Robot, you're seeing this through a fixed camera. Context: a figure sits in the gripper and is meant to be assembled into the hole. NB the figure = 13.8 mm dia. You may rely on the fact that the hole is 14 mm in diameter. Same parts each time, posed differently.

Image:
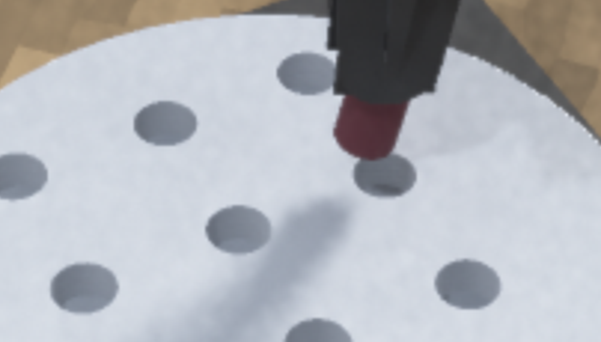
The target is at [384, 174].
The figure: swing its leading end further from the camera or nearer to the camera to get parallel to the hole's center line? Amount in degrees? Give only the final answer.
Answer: 1° further
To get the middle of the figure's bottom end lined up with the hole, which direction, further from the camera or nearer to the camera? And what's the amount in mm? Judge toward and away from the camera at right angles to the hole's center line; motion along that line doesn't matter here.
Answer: 1.4 mm nearer
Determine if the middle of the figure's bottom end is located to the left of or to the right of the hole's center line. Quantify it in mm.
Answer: 4.9 mm left
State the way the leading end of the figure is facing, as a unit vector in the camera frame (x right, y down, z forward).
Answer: [-0.25, 0.64, 0.73]
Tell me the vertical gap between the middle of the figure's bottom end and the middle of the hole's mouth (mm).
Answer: 9.4

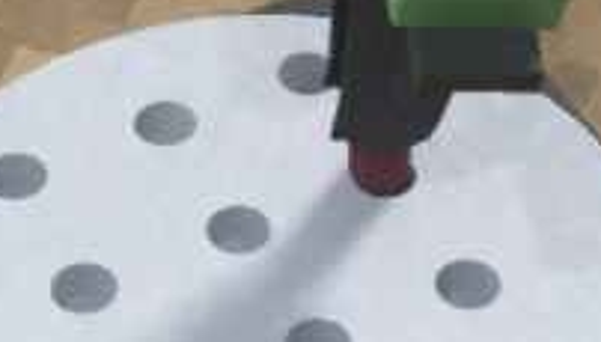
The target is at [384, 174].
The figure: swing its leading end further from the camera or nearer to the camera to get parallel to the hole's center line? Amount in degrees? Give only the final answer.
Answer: 9° nearer
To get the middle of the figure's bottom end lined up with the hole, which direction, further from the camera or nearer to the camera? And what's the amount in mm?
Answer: 1.2 mm nearer
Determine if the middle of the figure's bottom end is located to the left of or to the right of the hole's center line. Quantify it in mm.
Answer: 1.3 mm left
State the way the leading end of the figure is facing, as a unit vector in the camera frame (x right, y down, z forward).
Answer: [-0.05, 0.51, 0.86]
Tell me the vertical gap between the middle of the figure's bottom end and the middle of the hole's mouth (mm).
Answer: 1.2

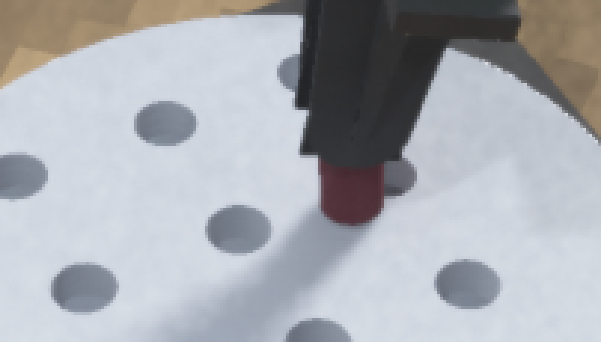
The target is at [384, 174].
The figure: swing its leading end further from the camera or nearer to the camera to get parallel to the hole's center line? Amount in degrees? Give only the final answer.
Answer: 3° further
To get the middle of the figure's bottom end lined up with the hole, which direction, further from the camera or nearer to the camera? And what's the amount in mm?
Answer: 10.5 mm further
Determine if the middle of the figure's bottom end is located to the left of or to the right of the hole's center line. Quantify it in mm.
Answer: 6.8 mm left
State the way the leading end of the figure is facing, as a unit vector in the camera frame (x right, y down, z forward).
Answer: [-0.04, 0.69, 0.73]
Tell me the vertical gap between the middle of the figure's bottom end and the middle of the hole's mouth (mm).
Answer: 1.1

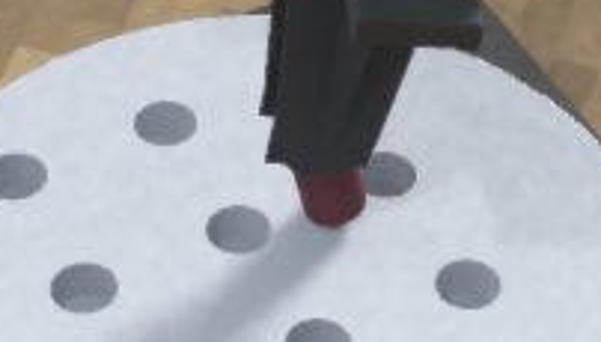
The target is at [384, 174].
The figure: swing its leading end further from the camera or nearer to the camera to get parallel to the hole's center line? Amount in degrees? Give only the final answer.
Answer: 1° nearer
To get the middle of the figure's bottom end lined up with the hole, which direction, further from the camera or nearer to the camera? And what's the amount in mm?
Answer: 11.8 mm further
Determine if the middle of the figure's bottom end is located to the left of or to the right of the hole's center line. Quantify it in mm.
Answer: 10.4 mm left
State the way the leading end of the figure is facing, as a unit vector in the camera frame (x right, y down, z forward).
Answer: [0.14, 0.62, 0.78]
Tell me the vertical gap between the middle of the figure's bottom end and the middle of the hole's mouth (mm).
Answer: 2.4
